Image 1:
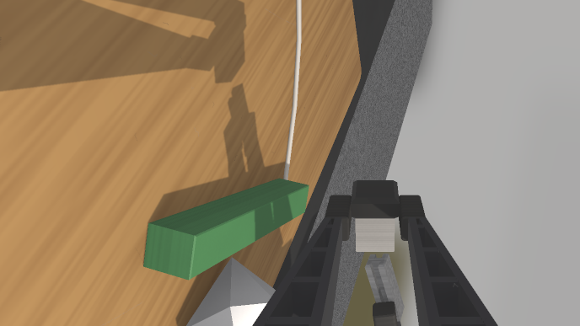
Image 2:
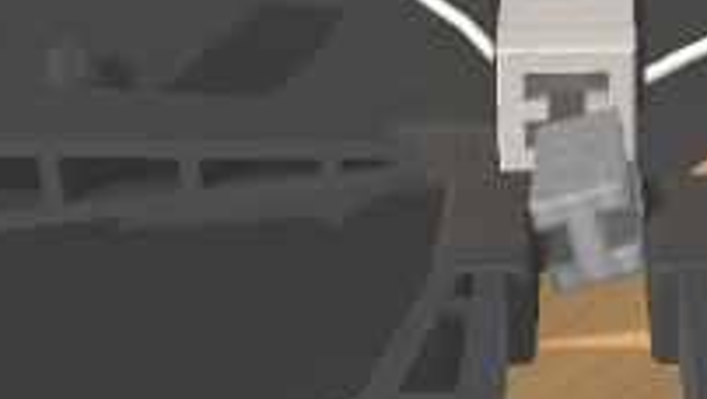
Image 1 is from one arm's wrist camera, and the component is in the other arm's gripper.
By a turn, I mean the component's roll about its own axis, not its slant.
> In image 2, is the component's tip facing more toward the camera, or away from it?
away
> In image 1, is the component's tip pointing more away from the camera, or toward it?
toward
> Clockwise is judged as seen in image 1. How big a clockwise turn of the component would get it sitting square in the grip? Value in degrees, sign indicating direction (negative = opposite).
-15.6
